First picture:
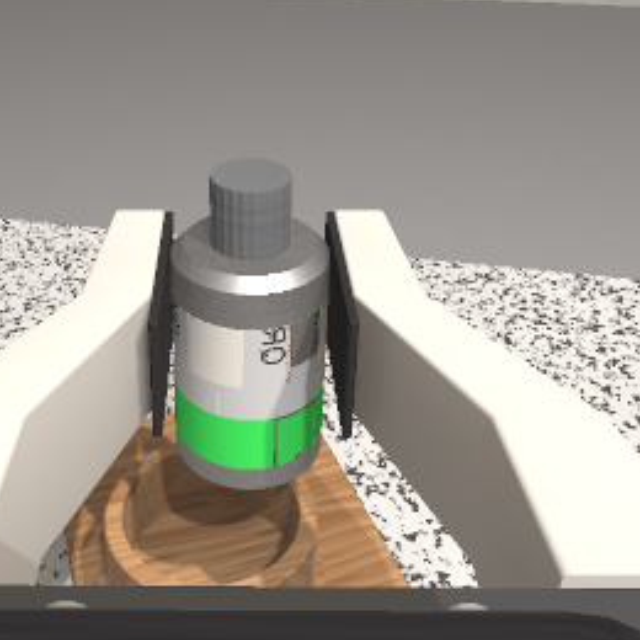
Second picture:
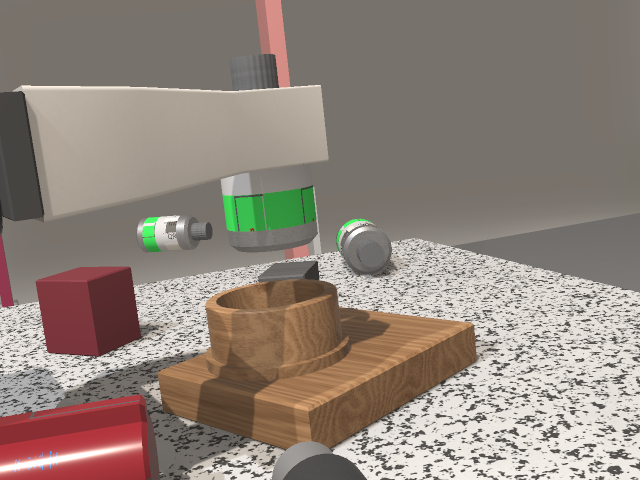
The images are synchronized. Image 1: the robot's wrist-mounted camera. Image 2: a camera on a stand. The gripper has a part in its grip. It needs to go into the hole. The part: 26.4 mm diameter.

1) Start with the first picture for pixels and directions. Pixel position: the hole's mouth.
(211, 510)

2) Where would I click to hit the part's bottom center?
(248, 444)

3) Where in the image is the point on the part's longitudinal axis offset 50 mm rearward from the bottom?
(250, 198)

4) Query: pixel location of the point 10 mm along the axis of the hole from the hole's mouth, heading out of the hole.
(210, 469)

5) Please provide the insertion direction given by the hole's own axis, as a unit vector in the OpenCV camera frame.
[0.00, 0.92, 0.39]

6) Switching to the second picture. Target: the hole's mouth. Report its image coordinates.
(271, 294)

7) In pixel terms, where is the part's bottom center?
(274, 244)

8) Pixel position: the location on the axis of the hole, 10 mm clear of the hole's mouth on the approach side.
(267, 262)

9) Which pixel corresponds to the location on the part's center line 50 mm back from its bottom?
(254, 72)

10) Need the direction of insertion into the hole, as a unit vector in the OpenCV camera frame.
[0.11, 0.98, 0.15]

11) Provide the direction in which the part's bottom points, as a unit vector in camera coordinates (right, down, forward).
[0.11, 0.98, 0.15]

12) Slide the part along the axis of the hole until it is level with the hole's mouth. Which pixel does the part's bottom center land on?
(280, 298)

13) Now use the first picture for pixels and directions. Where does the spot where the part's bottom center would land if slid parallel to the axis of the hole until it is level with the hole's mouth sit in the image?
(247, 511)

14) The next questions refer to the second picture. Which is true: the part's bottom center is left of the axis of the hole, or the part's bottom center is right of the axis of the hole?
Right

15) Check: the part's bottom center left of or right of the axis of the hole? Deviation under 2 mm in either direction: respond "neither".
Right

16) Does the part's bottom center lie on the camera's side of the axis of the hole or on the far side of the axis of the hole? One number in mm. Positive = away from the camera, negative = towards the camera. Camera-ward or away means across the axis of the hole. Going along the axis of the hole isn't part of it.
-6

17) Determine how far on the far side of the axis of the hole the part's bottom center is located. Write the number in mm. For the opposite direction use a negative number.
-6
